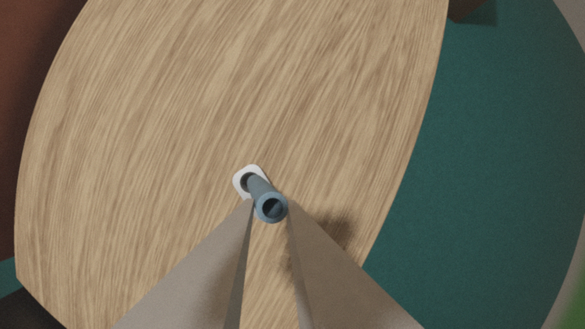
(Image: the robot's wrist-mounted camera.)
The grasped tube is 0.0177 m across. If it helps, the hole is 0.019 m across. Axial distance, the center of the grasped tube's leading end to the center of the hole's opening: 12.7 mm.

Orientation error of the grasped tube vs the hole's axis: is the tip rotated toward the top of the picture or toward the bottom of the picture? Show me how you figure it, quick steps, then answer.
Tip at [255, 183]
50 mm back along its center line: [260, 190]
If it were straight, that would be at [252, 188]
The difference has a component of 1.9 px toward the bottom of the picture
At about 1.23 px/mm, that's 1.9 / 1.23 = 1.5 mm
Its rear end leans asin(1.5 / 50) = 2° that way, so its tip points toward the top of the picture
Answer: Up
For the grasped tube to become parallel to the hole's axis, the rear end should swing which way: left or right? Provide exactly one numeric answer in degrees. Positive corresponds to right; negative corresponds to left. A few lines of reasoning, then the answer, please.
Tip at [255, 183]
50 mm back along its center line: [260, 190]
If it were straight, that would be at [252, 188]
The difference has a component of 8.4 px right
At about 1.24 px/mm, that's 8.4 / 1.24 = 6.8 mm
Its rear end leans asin(6.8 / 50) = 8° that way, so its tip points left
Answer: -8
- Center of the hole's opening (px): [250, 182]
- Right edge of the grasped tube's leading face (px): [264, 183]
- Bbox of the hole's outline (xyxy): [241, 173, 259, 191]
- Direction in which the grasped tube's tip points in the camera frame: [-0.23, -0.04, 0.97]
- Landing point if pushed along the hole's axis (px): [256, 182]
